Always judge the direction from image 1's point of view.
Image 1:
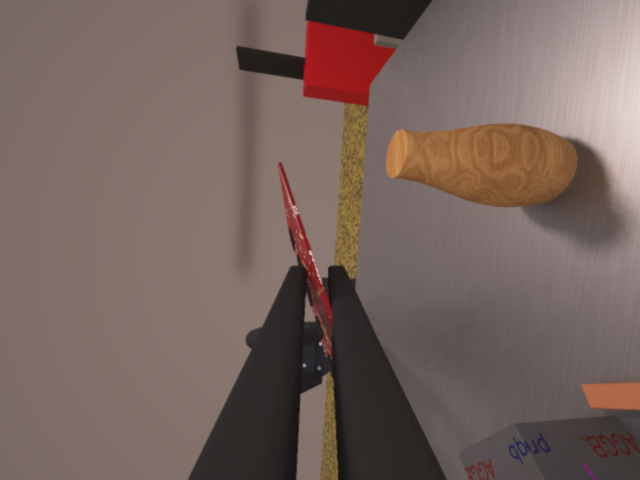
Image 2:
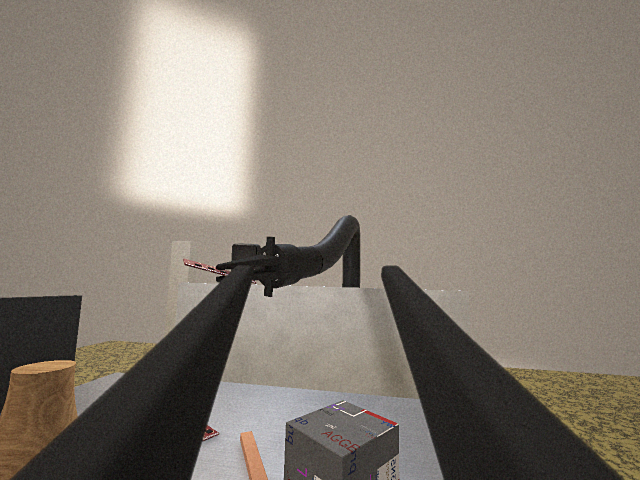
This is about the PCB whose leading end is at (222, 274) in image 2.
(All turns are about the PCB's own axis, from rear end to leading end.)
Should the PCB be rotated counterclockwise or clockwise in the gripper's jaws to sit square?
Clockwise

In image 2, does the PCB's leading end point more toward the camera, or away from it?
Toward
